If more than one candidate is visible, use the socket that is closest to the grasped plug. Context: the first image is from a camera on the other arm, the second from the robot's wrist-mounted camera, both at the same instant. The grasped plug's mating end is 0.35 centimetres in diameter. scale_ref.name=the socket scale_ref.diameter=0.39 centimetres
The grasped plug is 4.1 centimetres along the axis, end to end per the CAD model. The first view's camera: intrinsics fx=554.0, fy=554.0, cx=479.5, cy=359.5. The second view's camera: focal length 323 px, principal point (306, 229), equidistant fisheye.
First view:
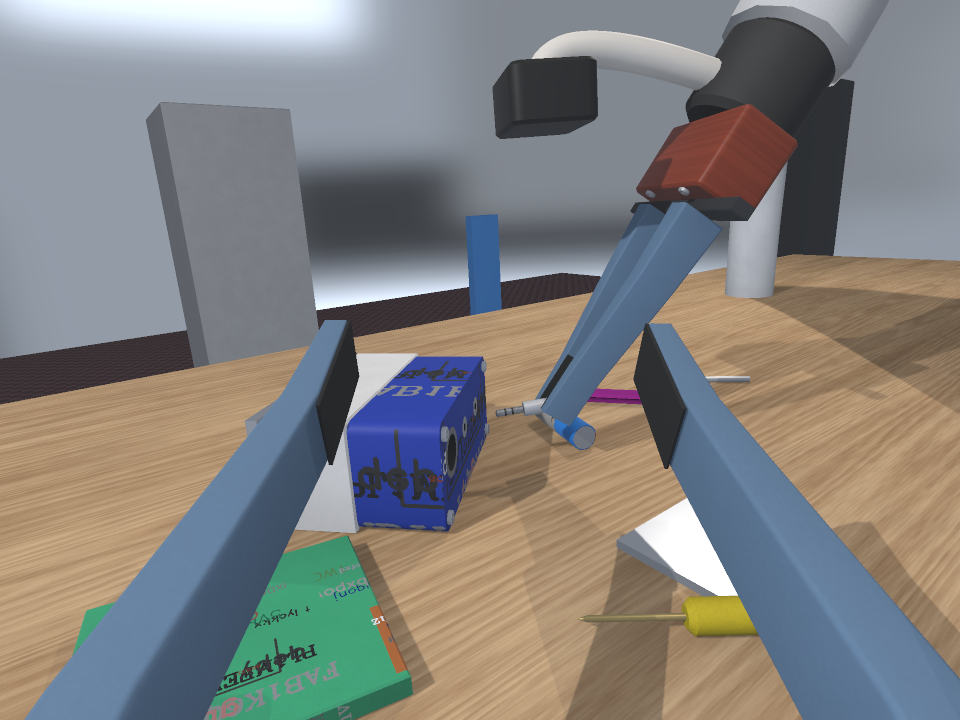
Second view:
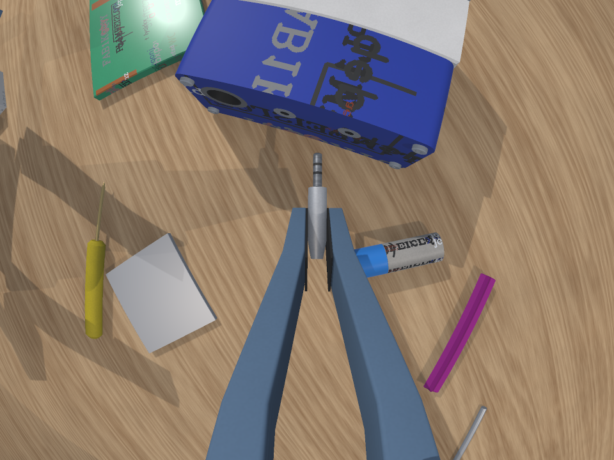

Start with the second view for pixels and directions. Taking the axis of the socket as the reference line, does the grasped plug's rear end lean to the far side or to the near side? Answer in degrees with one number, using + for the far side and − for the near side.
-5

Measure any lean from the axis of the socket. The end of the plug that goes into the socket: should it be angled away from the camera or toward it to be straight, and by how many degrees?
Toward the camera, 5°

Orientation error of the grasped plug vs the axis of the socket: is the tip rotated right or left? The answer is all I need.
Left

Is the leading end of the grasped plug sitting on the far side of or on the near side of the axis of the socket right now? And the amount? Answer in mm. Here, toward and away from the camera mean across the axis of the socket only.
Far side, 0.2 mm
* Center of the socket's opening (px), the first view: (475, 406)
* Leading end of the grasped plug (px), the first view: (495, 413)
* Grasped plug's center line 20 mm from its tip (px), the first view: (535, 407)
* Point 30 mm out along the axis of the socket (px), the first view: (533, 407)
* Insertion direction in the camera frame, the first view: [-0.98, 0.00, 0.18]
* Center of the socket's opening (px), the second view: (349, 133)
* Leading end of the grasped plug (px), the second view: (317, 153)
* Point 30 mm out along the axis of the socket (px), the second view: (326, 203)
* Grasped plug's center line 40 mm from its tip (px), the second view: (316, 255)
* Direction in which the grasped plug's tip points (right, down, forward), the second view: [0.01, -1.00, 0.05]
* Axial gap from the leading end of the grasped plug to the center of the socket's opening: 12.1 mm
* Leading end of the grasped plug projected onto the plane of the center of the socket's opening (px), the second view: (326, 125)
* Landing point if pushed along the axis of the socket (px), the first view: (471, 413)

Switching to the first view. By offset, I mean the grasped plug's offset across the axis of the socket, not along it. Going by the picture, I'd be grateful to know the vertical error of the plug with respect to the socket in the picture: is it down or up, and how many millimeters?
Down, 3.5 mm

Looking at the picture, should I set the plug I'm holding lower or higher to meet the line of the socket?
higher

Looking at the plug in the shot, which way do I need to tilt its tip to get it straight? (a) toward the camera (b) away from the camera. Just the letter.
b

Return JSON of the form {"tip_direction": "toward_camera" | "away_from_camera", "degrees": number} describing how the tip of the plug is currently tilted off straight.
{"tip_direction": "toward_camera", "degrees": 15}
